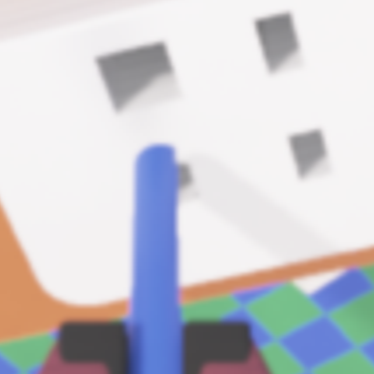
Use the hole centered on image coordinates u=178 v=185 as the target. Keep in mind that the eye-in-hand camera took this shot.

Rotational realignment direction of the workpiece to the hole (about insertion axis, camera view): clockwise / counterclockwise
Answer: counterclockwise
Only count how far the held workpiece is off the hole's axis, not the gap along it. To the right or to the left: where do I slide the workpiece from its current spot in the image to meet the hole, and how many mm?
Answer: To the right, 2.4 mm
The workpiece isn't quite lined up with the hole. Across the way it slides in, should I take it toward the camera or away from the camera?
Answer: away
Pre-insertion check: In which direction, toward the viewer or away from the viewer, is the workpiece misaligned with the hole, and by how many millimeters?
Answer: Toward the viewer, 6.8 mm
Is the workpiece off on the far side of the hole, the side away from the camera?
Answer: No
